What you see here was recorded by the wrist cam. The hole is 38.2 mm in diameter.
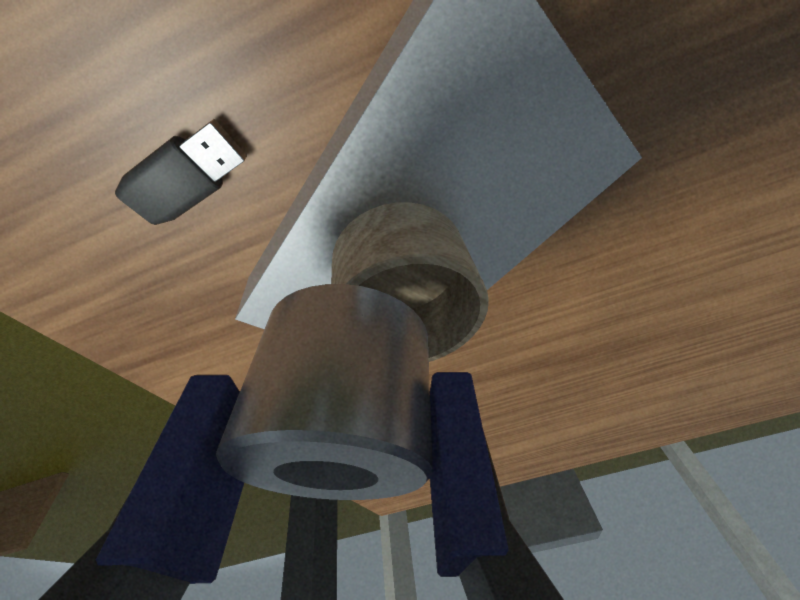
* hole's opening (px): (411,320)
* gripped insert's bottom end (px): (349,339)
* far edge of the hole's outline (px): (412,361)
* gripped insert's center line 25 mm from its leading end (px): (331,448)
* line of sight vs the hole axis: 48.0°
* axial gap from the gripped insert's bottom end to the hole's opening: 8.0 mm
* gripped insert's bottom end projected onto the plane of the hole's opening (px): (348,316)
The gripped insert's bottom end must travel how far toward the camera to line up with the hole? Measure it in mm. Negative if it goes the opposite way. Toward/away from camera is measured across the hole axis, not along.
-4.6
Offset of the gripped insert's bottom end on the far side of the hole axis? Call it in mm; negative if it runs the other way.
-4.6
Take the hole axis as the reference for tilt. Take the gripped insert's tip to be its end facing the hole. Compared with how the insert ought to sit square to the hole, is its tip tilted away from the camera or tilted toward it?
Toward it
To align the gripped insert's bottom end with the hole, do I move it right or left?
right
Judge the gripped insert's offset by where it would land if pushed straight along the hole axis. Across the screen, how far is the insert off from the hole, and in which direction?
16.1 mm to the left
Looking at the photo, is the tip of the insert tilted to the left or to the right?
To the right.
